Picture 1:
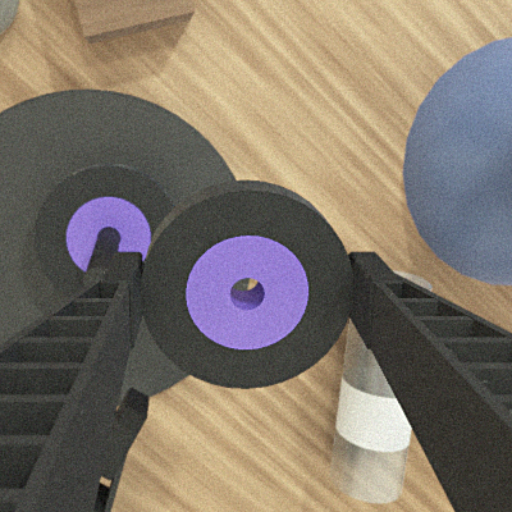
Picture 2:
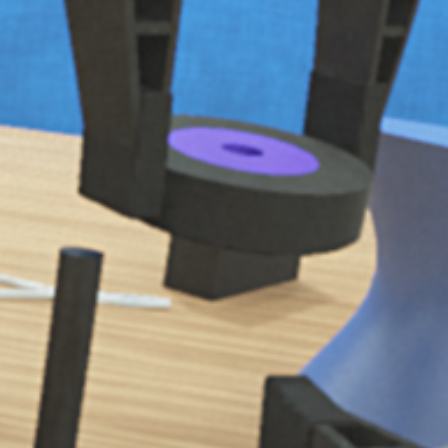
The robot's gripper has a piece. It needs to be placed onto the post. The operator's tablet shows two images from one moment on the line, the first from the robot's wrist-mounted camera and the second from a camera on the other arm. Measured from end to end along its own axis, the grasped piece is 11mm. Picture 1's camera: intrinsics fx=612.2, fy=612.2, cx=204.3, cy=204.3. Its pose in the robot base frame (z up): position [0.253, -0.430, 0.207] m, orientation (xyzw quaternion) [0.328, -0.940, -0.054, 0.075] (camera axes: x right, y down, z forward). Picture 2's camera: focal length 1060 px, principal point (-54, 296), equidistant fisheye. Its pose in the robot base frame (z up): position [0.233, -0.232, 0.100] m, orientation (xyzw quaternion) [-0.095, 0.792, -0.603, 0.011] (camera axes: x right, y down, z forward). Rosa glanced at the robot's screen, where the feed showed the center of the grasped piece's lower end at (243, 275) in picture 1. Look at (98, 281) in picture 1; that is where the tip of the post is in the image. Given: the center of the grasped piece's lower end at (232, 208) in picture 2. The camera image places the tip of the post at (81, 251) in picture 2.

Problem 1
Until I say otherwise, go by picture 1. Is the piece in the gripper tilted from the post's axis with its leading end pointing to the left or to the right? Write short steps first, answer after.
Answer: Leading end at (243, 275)
10 mm back along its center line: (247, 293)
If it were straight, that would be at (251, 288)
The difference has a component of 4.6 px to the left
At about 4.59 px/mm, that's 4.6 / 4.59 = 1.0 mm
Its rear end leans asin(1.0 / 10) = 6° that way, so its leading end points to the right
So: right
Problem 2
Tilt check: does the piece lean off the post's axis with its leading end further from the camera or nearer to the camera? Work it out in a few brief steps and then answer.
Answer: Leading end at (243, 275)
10 mm back along its center line: (247, 293)
If it were straight, that would be at (251, 288)
The difference has a component of 4.2 px further from the camera
At about 4.44 px/mm, that's 4.2 / 4.44 = 0.9 mm
Its rear end leans asin(0.9 / 10) = 5° that way, so its leading end points nearer to the camera
So: nearer
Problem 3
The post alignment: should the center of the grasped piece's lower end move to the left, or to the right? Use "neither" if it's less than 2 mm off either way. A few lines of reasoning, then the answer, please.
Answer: Leading end at (243, 275), post at (98, 281)
Gap along the axis ≈ 6.3 mm
Pushed straight on, it lands at (239, 269)
Its miss has a component of 140.5 px to the right
Scale that way ≈ 4.18 px/mm
Offset = 140.5 / 4.18 = 33.6 mm
So: left
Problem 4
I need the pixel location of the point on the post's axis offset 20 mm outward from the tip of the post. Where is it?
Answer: (92, 308)
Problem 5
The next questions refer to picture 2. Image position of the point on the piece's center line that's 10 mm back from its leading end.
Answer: (242, 153)
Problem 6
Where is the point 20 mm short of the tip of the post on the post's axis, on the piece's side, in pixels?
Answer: (98, 122)
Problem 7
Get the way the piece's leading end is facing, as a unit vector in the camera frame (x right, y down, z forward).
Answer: [-0.08, 0.91, 0.40]
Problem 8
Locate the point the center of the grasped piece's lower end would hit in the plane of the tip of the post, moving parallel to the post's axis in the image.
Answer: (227, 243)
